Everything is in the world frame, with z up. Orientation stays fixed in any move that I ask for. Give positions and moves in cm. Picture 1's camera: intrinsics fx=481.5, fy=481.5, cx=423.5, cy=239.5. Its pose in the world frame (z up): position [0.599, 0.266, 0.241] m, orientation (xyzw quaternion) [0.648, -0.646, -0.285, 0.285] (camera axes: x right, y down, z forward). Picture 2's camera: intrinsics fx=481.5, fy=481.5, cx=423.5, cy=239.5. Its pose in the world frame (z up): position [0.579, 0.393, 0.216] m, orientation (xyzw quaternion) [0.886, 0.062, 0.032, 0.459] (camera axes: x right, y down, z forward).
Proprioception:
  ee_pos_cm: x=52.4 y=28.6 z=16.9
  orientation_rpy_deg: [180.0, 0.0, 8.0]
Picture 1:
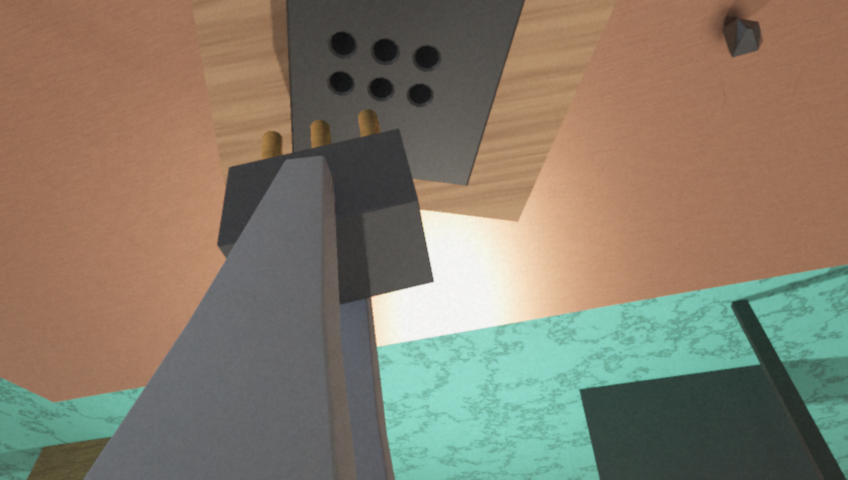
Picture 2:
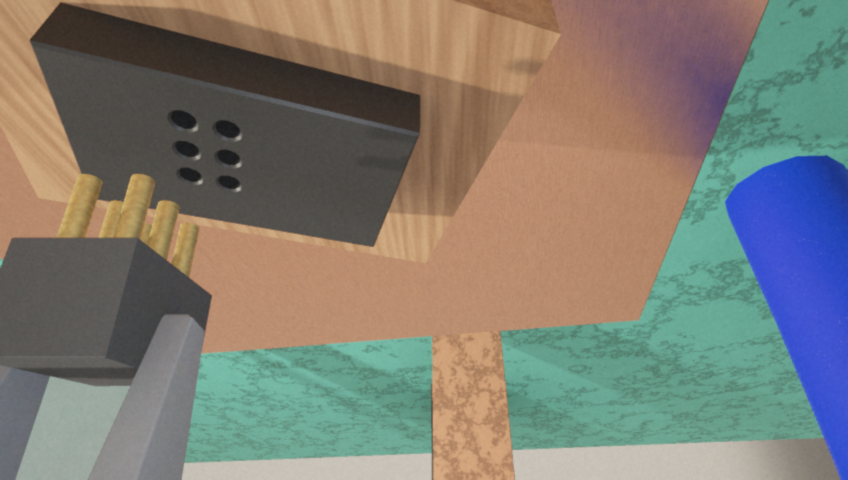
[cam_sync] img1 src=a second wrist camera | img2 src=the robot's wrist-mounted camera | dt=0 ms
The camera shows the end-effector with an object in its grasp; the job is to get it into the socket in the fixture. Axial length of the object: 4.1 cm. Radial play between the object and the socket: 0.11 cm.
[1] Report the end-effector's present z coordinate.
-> 16.9 cm
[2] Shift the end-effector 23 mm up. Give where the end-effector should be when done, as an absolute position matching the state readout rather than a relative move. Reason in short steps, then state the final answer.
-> Now at x=52.4 y=28.6 z=16.9
Move by x=0.0 y=0.0 z=2.3
x: 52.4 + 0.0 = 52.4
y: 28.6 + 0.0 = 28.6
z: 16.9 + 2.3 = 19.2
Answer: x=52.4 y=28.6 z=19.2
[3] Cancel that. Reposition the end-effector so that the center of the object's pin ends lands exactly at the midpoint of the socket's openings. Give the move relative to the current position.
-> x=0.5 y=-1.3 z=-3.1
